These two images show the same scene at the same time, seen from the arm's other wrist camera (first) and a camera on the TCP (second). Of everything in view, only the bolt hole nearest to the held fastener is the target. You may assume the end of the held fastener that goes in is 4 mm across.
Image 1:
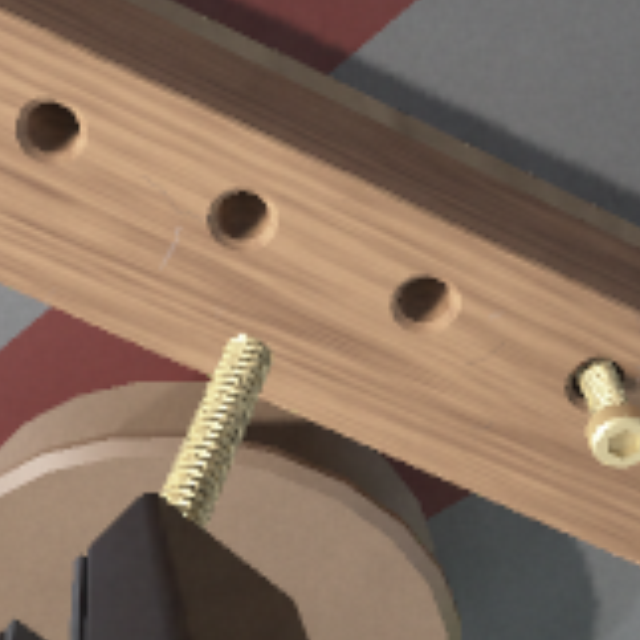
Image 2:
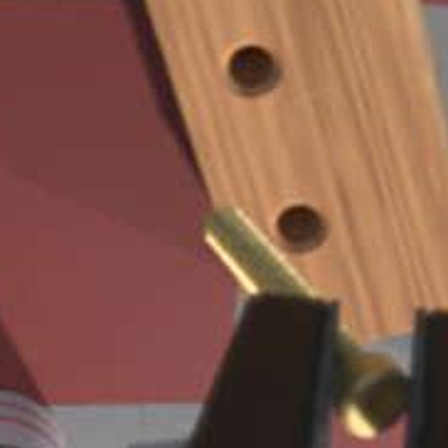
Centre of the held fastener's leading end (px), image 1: [250, 351]
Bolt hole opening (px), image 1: [242, 219]
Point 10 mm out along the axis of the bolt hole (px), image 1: [240, 263]
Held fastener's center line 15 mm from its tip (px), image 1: [189, 496]
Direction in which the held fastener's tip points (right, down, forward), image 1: [0.35, -0.71, 0.62]
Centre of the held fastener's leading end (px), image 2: [222, 223]
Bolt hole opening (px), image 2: [251, 69]
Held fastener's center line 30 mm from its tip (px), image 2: [375, 400]
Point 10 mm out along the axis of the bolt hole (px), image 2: [253, 105]
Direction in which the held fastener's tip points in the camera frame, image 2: [-0.43, -0.37, 0.83]
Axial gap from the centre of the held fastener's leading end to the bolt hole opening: 33.2 mm
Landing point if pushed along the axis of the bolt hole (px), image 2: [218, 82]
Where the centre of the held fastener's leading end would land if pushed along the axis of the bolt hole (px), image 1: [256, 185]

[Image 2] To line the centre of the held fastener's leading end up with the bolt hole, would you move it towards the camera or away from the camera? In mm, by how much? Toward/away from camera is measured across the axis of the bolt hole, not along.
Towards, 1.4 mm

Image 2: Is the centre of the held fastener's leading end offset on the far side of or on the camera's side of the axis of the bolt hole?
Far side

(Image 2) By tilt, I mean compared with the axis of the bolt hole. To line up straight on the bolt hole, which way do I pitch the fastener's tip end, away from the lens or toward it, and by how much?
Away from the lens, 2.3°

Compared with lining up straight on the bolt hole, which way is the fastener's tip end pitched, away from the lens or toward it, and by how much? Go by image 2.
Toward the lens, 2.3°
